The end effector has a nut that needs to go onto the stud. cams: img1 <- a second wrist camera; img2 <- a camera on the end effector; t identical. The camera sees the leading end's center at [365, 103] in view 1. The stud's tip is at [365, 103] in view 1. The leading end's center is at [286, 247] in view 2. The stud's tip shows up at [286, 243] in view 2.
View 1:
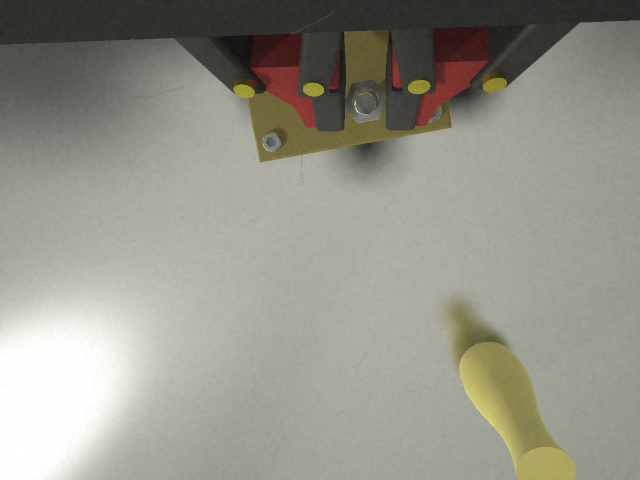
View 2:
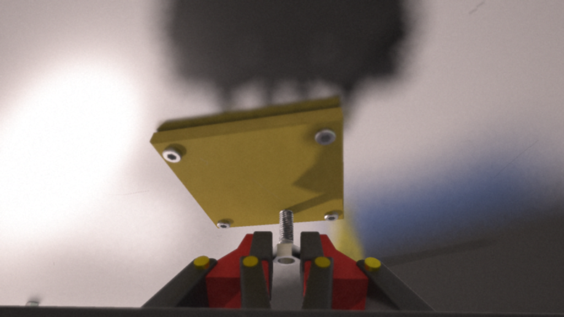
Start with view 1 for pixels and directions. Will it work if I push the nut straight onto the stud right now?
Yes. It's lined up and straight, so push it straight on.
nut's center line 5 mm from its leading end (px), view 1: [365, 101]
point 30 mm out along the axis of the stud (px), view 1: [365, 89]
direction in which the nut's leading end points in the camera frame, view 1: [0.10, -0.22, 0.97]
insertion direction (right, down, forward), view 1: [0.10, -0.22, 0.97]
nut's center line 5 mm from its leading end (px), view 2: [286, 260]
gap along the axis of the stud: 1.9 mm
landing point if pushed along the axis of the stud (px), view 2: [286, 243]
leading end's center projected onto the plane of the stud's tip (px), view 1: [365, 103]
